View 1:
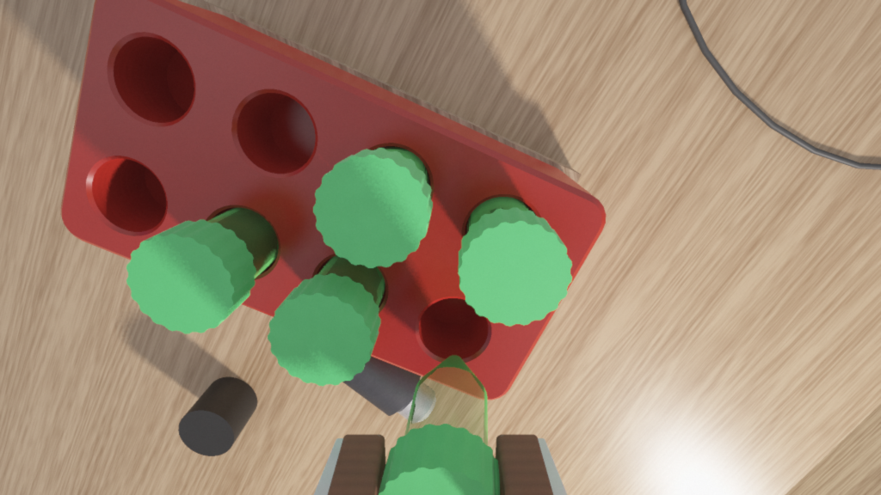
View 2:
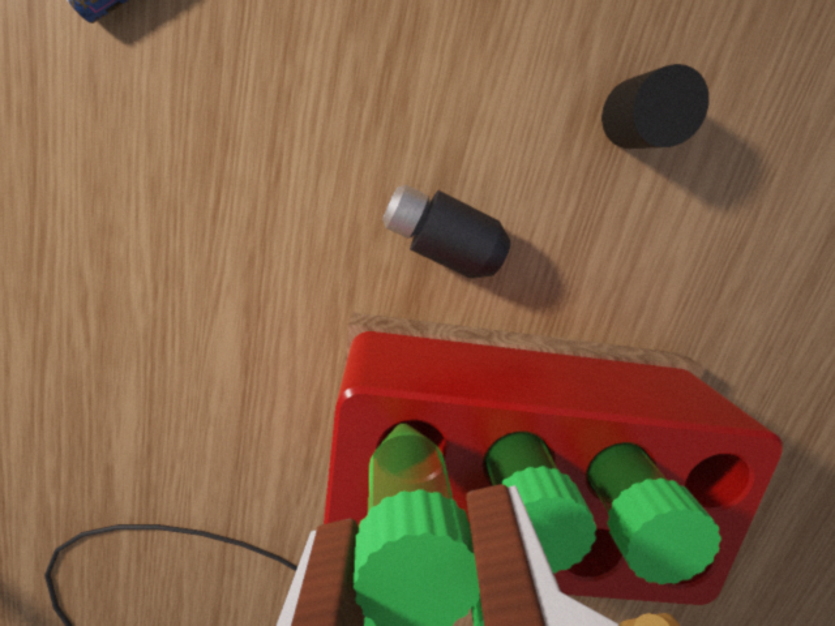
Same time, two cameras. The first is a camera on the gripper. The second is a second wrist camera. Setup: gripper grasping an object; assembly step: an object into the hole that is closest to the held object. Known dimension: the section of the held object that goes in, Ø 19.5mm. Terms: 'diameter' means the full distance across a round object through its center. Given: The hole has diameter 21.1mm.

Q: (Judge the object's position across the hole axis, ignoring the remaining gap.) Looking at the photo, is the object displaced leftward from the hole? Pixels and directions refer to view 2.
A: Yes
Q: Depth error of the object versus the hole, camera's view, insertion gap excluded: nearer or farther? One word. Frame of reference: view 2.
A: nearer
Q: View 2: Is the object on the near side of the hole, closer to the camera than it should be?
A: Yes
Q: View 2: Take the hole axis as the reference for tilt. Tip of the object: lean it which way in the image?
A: Right
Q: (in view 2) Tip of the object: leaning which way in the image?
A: Left
